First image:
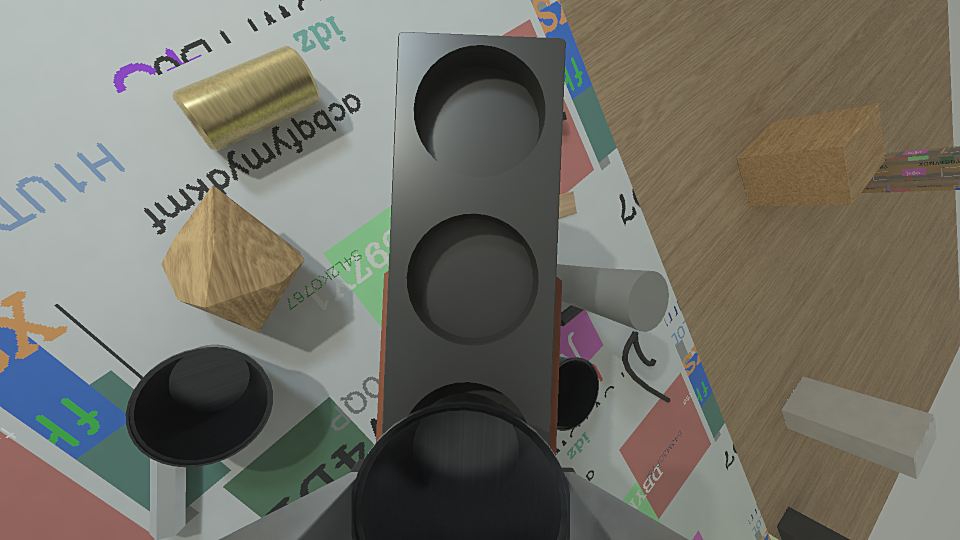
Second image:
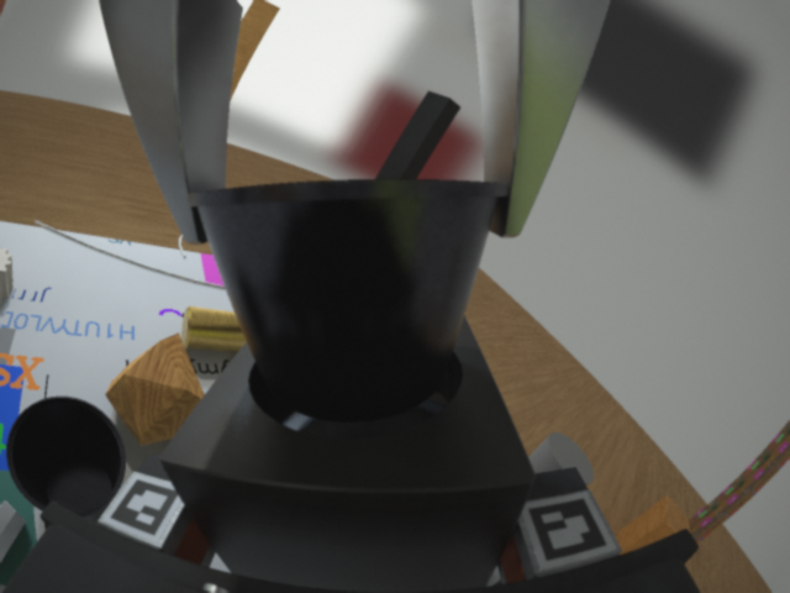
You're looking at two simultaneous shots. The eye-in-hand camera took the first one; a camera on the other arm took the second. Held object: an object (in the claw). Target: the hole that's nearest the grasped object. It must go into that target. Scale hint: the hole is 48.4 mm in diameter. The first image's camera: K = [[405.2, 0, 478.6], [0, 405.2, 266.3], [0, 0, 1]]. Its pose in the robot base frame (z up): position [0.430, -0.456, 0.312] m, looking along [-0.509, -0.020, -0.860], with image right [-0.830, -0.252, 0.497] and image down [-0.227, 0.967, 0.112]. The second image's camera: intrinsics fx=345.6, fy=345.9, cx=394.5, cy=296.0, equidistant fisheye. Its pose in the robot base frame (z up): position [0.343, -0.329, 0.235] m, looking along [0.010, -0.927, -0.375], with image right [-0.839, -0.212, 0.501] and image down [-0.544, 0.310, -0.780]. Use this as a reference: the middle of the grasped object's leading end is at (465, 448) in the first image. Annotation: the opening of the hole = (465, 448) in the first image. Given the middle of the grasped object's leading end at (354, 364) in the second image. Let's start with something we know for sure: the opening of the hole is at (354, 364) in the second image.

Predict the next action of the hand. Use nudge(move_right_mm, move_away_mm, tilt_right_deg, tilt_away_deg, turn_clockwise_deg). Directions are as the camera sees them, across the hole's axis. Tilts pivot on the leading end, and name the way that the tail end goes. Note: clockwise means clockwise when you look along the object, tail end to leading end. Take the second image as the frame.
nudge(0.0, 0.0, 0, 0, 0)

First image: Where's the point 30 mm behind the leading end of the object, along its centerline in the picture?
(462, 494)

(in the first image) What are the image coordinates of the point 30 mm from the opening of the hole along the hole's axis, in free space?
(462, 494)

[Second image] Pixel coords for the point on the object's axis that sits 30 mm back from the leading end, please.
(348, 230)

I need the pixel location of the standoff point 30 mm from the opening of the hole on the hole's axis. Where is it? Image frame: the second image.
(348, 231)

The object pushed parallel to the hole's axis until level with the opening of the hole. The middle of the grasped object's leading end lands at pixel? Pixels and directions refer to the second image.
(354, 364)

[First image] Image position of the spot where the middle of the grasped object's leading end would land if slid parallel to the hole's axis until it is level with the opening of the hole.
(465, 448)
